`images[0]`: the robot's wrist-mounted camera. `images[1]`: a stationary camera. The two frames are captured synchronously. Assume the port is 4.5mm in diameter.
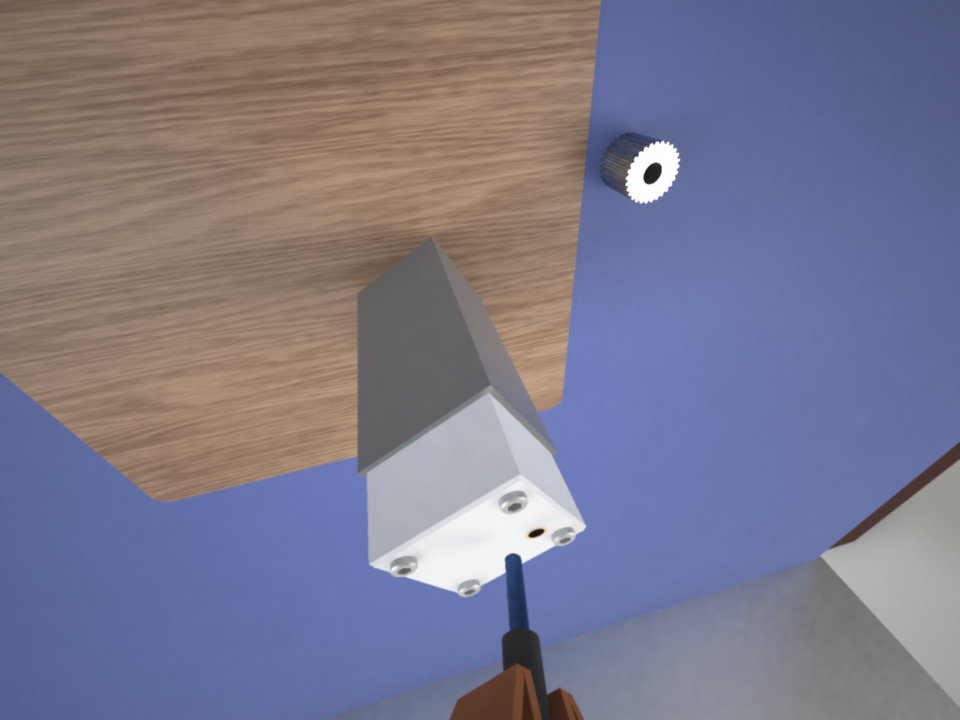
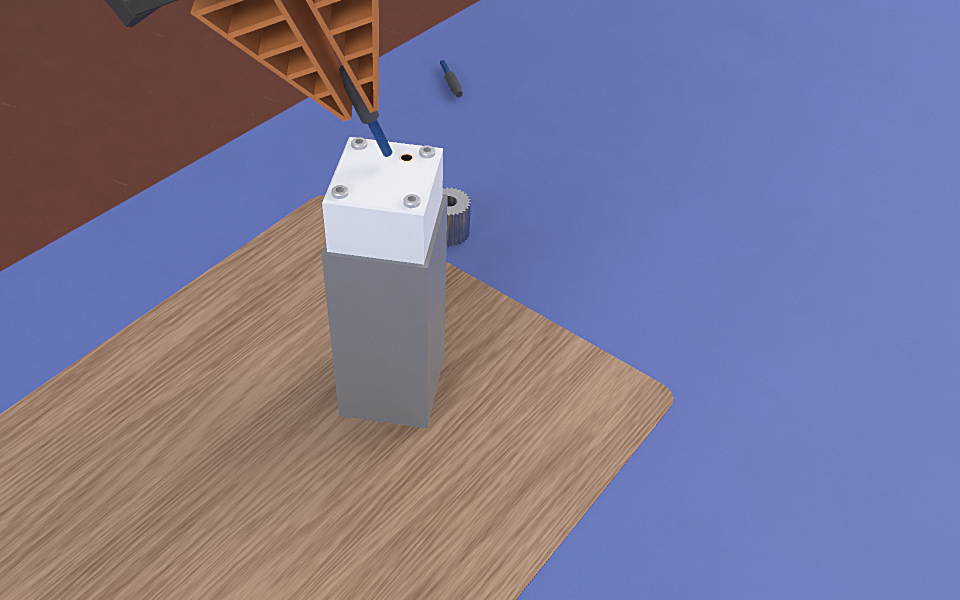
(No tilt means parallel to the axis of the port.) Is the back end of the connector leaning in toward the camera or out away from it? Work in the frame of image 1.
toward
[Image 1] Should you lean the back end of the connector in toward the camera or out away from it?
away
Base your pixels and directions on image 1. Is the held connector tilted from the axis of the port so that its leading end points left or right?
right
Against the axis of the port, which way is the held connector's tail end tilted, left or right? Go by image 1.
left
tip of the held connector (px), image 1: (512, 557)
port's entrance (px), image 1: (536, 533)
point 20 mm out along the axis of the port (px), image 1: (570, 623)
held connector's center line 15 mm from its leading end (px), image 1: (519, 624)
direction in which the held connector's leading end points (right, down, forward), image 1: [0.01, -0.40, 0.92]
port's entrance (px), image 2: (406, 157)
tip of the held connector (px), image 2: (388, 154)
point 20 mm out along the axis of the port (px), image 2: (405, 115)
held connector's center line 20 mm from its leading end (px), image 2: (368, 113)
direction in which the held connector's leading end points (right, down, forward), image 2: [0.31, 0.66, 0.68]
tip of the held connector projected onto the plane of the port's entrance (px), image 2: (388, 164)
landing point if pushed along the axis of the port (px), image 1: (506, 537)
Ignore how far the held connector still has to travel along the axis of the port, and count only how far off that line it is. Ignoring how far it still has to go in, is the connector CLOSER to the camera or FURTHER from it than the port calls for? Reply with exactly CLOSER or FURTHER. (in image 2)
CLOSER
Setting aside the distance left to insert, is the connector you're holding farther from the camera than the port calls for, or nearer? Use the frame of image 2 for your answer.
Nearer
